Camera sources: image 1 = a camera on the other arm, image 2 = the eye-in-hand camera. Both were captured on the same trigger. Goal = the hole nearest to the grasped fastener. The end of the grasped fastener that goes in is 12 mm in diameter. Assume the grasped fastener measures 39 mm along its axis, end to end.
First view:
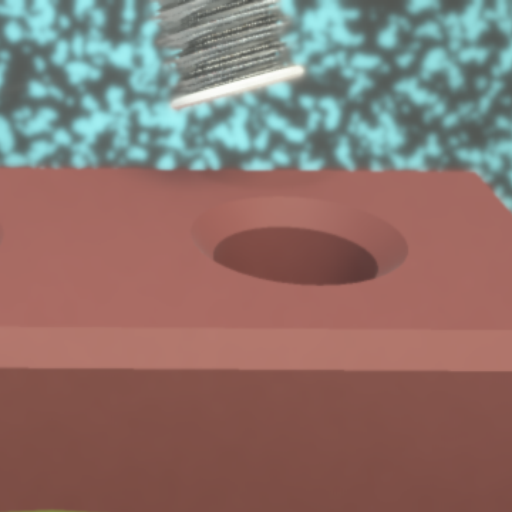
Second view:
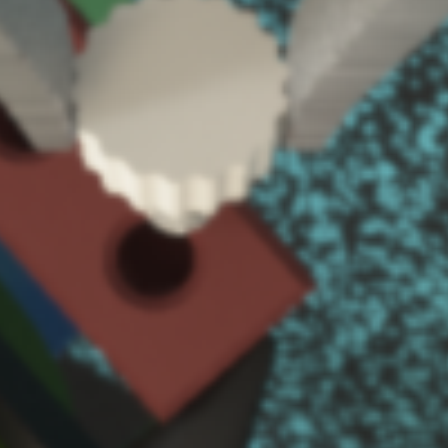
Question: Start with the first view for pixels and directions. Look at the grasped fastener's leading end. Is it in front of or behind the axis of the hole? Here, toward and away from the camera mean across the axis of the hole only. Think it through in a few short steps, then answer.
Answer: Tip at [237, 94], hole at [297, 237]
Gap along the axis ≈ 8.5 mm
Pushed straight in, it lands at [227, 188]
Its miss has a component of 42.5 px away from the viewer
Scale that way ≈ 4.54 px/mm
Offset = 42.5 / 4.54 = 9.4 mm
Answer: behind

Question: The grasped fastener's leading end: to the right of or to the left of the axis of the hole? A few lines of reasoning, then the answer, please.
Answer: Tip at [237, 94], hole at [297, 237]
Gap along the axis ≈ 8.5 mm
Pushed straight in, it lands at [227, 188]
Its miss has a component of 75.2 px to the left
Scale that way ≈ 11.84 px/mm
Offset = 75.2 / 11.84 = 6.4 mm
Answer: left

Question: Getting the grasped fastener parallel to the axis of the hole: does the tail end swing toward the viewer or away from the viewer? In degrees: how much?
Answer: 16 degrees toward

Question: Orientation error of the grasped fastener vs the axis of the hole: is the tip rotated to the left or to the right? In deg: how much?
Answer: 19 degrees right
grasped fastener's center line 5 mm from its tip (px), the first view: [224, 34]
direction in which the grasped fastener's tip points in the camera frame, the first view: [0.26, 0.94, 0.24]
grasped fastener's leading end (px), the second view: [180, 199]
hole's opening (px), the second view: [154, 259]
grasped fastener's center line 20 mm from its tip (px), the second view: [180, 145]
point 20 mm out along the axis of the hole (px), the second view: [142, 268]
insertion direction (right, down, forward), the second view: [0.07, -0.03, 1.00]
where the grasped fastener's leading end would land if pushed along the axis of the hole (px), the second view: [183, 197]

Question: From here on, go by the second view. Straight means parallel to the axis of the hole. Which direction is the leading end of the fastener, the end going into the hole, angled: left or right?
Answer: left
